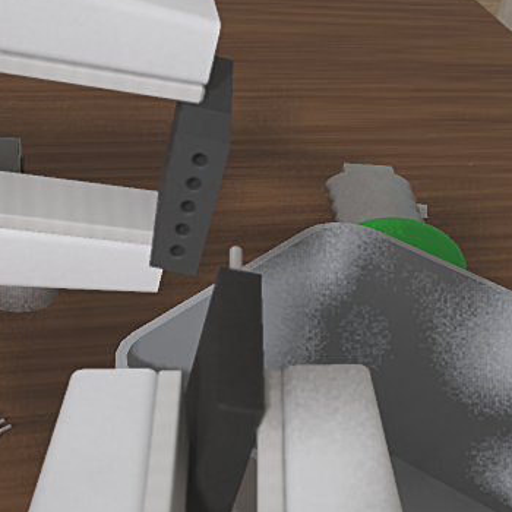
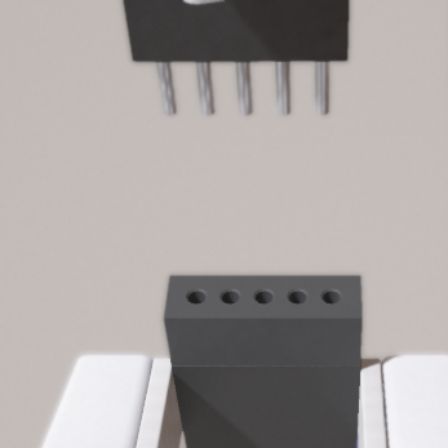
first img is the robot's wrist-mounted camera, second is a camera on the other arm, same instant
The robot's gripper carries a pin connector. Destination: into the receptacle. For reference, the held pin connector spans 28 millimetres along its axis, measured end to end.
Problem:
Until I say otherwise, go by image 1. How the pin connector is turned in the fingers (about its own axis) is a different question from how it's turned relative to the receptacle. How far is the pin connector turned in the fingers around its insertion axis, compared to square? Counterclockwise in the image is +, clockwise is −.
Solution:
-15°

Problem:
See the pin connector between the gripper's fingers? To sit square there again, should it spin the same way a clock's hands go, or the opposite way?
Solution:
It should spin the opposite way to a clock's hands, by 15°.

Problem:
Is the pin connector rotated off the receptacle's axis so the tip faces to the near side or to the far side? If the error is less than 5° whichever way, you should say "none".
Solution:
none

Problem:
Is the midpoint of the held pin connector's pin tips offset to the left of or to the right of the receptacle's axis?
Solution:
Right
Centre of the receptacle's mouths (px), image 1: (188, 208)
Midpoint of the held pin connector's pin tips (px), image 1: (221, 300)
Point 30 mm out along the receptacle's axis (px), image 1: (175, 358)
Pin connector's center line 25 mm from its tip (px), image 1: (219, 456)
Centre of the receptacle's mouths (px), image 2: (264, 296)
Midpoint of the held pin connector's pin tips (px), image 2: (245, 111)
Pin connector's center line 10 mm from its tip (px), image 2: (239, 11)
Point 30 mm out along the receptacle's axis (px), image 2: (248, 36)
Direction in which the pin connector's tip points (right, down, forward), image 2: [0.00, 0.67, 0.74]
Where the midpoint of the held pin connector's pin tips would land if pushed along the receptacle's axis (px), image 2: (256, 265)
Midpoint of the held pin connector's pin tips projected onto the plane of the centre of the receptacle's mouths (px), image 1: (225, 208)
